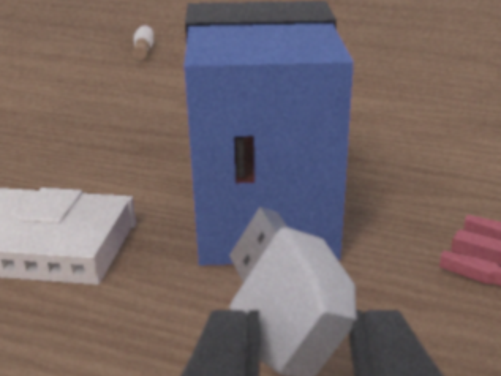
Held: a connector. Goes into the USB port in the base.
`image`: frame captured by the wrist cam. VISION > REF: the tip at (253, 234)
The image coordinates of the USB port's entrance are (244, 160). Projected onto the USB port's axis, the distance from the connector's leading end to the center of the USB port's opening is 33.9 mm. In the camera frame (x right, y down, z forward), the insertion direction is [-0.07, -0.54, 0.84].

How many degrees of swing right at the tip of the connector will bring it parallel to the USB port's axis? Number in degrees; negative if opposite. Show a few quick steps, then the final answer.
Tip at (253, 234)
30 mm back along its center line: (316, 343)
If it were straight, that would be at (262, 338)
The difference has a component of 53.7 px right
At about 6.42 px/mm, that's 53.7 / 6.42 = 8.4 mm
Its rear end leans asin(8.4 / 30) = 16° that way, so its tip points left
Final answer: +16
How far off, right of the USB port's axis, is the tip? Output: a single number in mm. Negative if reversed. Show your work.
Tip at (253, 234), USB port at (244, 160)
Gap along the axis ≈ 33.9 mm
Pushed straight in, it lands at (246, 156)
Its miss has a component of 2.3 px right
Scale that way ≈ 4.27 px/mm
Offset = 2.3 / 4.27 = 0.5 mm
Final answer: +0.5
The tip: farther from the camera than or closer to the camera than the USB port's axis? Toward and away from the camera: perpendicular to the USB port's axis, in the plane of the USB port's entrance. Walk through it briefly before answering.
Tip at (253, 234), USB port at (244, 160)
Gap along the axis ≈ 33.9 mm
Pushed straight in, it lands at (246, 156)
Its miss has a component of 3.0 px closer to the camera
Scale that way ≈ 3.87 px/mm
Offset = 3.0 / 3.87 = 0.8 mm
Final answer: Closer
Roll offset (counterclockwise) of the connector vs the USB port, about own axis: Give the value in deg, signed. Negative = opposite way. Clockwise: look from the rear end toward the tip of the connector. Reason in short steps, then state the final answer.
Across its tip, its midline runs from (238, 258) to (269, 209)
Matched to the USB port, that would run from (253, 258) to (253, 208)
So it's rolled about 32° clockwise
Final answer: -32
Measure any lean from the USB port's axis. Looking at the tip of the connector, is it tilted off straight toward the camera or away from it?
Toward
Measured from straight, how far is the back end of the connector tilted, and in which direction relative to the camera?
7°, away from the camera
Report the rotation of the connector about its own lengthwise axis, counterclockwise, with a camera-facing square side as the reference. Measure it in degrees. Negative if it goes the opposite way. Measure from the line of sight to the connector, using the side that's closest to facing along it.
+35
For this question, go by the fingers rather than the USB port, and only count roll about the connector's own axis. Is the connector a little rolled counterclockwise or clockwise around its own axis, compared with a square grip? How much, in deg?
33° clockwise
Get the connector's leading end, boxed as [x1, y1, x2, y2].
[228, 205, 278, 260]
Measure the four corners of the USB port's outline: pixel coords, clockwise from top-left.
(233, 135), (254, 135), (255, 183), (234, 183)
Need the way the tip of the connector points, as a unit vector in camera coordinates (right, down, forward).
[-0.35, -0.59, 0.73]
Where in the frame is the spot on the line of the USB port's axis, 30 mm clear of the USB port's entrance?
(250, 227)
